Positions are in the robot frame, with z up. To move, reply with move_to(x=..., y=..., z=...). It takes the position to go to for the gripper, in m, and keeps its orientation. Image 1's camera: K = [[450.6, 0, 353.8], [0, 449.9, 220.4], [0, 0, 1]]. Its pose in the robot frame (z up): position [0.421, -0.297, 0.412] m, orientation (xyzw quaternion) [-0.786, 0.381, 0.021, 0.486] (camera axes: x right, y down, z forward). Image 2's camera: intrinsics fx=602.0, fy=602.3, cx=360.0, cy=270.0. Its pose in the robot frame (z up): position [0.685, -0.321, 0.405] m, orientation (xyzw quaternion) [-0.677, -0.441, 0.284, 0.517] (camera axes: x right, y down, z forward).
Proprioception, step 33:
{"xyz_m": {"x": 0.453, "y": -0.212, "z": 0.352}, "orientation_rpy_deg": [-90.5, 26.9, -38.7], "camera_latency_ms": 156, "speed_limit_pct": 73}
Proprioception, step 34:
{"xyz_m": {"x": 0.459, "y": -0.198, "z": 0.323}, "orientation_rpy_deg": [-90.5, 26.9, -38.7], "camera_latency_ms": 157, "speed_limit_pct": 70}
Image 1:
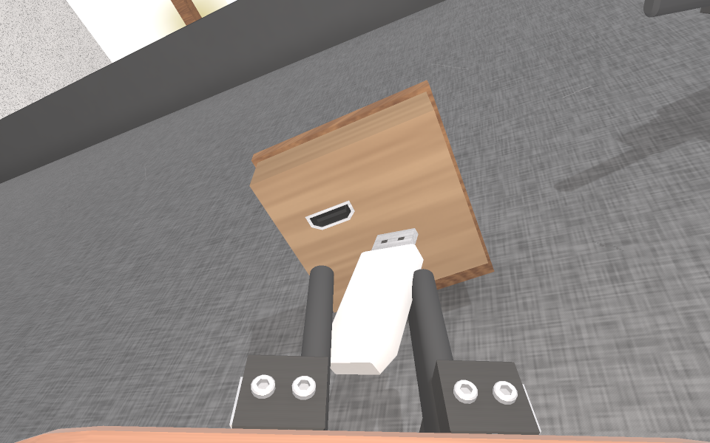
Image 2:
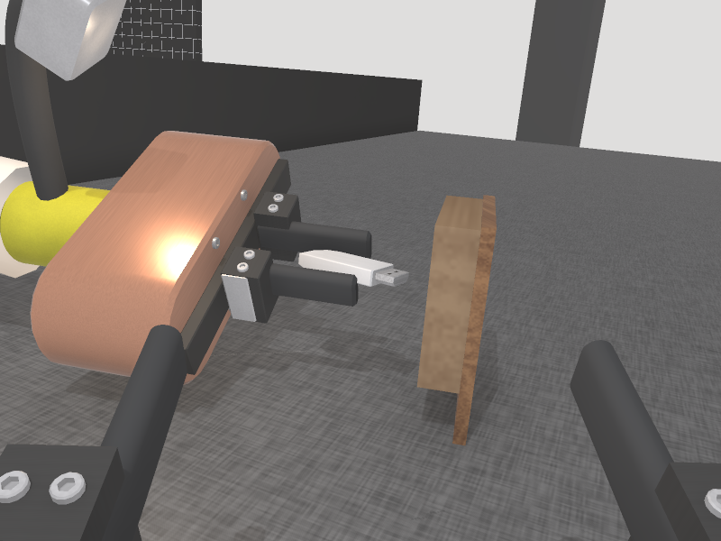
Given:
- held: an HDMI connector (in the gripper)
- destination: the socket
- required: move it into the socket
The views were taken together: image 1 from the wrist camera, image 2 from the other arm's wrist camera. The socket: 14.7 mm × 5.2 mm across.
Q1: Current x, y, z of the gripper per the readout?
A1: {"x": 0.459, "y": -0.198, "z": 0.323}
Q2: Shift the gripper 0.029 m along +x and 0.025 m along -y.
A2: move_to(x=0.488, y=-0.223, z=0.323)
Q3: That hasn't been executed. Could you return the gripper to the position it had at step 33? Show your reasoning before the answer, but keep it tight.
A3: Now at {"x": 0.459, "y": -0.198, "z": 0.323}
Move by {"x": -0.006, "y": -0.014, "z": 0.029}
x: 0.459 - 0.006 = 0.453
y: -0.198 - 0.014 = -0.212
z: 0.323 + 0.029 = 0.352
Answer: move_to(x=0.453, y=-0.212, z=0.352)
